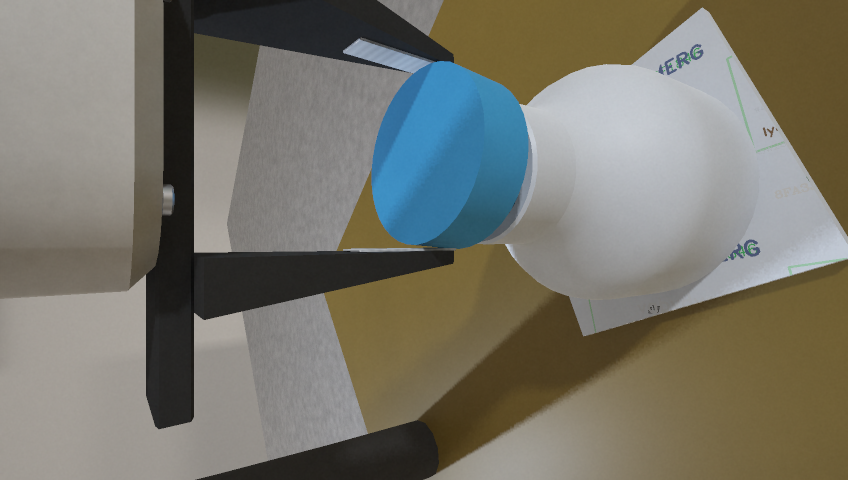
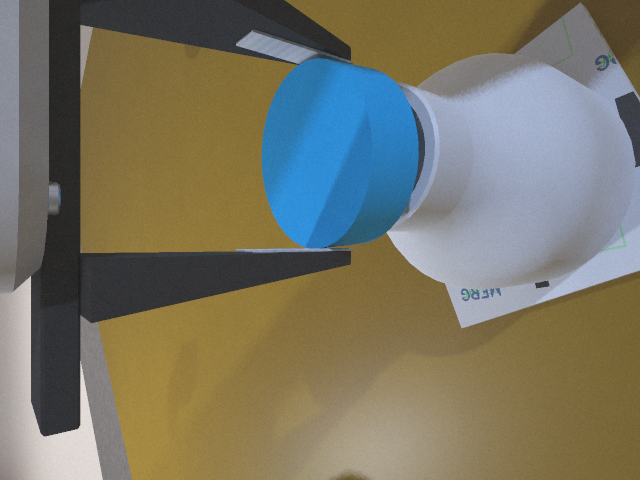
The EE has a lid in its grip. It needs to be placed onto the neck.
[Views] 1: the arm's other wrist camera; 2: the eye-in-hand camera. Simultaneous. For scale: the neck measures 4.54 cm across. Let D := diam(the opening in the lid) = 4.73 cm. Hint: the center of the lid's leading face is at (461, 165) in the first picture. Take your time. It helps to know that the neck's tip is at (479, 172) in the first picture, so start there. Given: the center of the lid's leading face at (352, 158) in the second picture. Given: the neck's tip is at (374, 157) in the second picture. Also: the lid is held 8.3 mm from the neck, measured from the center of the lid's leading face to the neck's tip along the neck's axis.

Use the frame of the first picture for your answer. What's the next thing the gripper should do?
Swing the lid's tail end 5° down in the image and 2° away from the camera, pivoting on its leading end. Move the lid 1.5 mm down in the image and 0.9 mm away from the camera. Then push it straight on.
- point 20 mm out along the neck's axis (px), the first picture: (427, 166)
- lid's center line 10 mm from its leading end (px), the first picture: (436, 158)
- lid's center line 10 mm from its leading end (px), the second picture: (326, 157)
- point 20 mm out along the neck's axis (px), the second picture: (325, 148)
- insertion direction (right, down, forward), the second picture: [0.76, 0.00, 0.65]
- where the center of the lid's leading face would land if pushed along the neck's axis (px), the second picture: (371, 161)
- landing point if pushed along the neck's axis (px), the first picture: (482, 168)
